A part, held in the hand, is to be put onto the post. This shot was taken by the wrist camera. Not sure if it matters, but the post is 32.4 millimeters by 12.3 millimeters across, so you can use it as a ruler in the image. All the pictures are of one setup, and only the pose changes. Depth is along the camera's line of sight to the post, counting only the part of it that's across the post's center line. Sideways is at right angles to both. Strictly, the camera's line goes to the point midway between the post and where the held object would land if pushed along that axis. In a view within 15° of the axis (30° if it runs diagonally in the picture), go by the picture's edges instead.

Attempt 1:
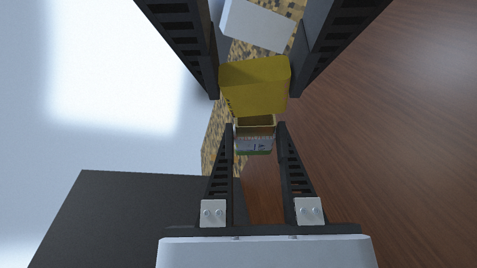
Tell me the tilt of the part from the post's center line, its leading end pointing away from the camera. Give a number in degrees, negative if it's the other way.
6

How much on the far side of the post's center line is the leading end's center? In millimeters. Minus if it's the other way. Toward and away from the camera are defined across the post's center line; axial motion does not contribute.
-5

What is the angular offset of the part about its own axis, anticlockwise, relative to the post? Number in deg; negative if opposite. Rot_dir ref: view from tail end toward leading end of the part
0

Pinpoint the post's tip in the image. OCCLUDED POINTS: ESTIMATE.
[255, 120]

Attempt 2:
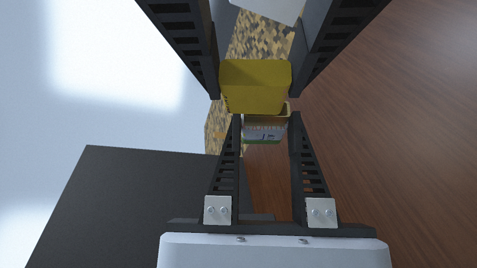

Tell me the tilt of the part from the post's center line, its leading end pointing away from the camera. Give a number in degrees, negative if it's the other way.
3

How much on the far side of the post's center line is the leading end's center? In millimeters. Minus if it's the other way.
-2

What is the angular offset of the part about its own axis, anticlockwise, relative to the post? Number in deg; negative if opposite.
-2

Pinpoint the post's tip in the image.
[266, 108]

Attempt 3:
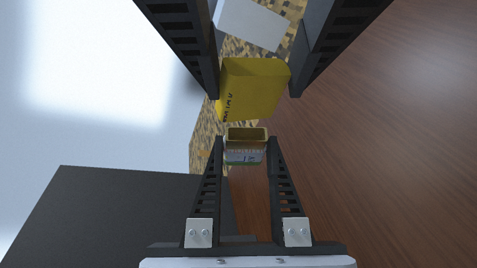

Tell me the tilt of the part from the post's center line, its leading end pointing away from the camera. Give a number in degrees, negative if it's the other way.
-13

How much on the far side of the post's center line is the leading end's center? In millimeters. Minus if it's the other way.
2

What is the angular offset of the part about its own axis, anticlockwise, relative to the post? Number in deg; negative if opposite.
17

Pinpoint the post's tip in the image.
[246, 133]

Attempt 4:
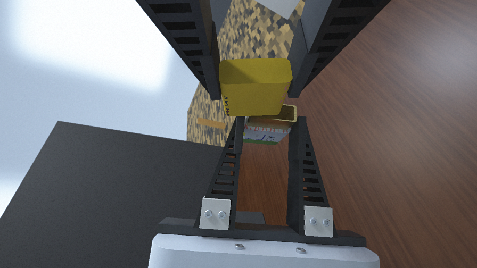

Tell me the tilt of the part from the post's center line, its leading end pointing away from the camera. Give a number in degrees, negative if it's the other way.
-3

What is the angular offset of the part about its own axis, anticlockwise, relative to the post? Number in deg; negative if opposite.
5

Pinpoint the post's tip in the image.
[273, 111]

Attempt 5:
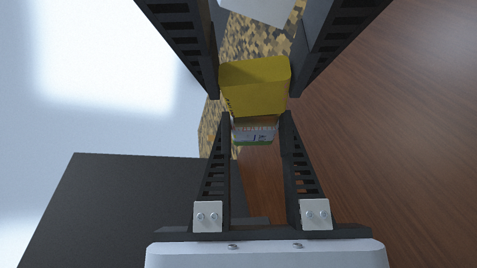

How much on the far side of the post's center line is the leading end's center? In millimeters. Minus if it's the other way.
0

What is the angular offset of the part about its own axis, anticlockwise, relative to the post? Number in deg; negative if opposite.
0

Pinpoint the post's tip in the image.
[256, 108]
